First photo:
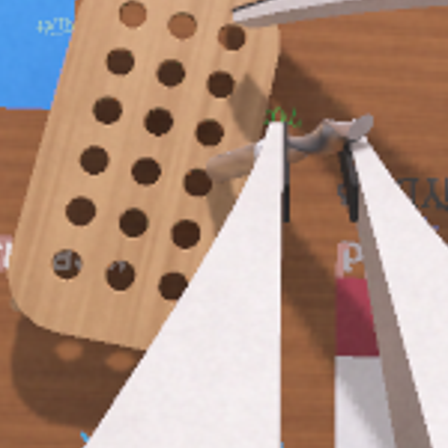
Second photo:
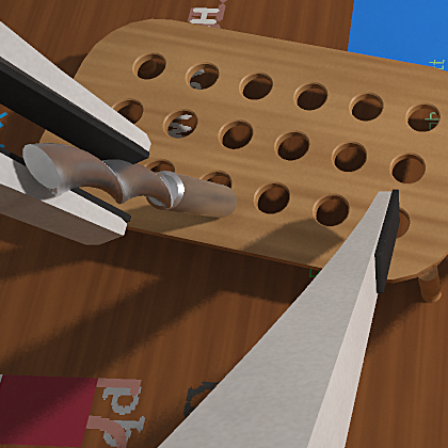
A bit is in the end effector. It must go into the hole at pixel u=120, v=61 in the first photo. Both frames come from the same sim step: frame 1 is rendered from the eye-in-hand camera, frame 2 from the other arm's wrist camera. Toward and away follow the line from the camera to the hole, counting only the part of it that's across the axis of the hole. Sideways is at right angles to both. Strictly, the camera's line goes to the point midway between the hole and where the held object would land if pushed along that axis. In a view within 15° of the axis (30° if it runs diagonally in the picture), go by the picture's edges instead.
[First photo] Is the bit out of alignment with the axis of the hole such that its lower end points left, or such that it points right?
left

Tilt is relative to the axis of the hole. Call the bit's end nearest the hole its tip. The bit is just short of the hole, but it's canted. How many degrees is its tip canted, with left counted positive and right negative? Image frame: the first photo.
+22°

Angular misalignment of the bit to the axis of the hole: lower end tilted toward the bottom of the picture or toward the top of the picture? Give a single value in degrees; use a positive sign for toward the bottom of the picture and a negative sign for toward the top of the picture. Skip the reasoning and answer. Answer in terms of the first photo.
0

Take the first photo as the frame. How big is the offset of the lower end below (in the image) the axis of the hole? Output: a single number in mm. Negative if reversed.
+32

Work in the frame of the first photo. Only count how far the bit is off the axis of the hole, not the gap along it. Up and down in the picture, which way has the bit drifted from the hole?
Down

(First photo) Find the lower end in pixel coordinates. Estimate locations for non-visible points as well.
(217, 169)

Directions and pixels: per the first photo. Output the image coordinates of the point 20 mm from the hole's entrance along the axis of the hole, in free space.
(112, 41)

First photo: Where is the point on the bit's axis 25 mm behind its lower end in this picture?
(255, 158)

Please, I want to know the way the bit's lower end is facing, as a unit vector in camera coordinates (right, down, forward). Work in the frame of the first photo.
[-0.47, 0.16, 0.87]

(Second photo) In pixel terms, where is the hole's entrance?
(366, 106)

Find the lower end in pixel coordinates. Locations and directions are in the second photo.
(222, 201)

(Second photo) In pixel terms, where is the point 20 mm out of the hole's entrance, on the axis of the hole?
(354, 60)

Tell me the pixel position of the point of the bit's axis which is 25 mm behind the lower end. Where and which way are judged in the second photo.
(179, 193)

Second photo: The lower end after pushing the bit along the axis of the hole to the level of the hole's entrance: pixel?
(225, 206)

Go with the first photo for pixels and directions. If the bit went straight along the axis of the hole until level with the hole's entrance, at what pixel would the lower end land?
(217, 170)

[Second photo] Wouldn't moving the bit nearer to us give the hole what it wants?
No

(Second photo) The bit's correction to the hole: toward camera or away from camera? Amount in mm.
Away from camera, 11 mm.
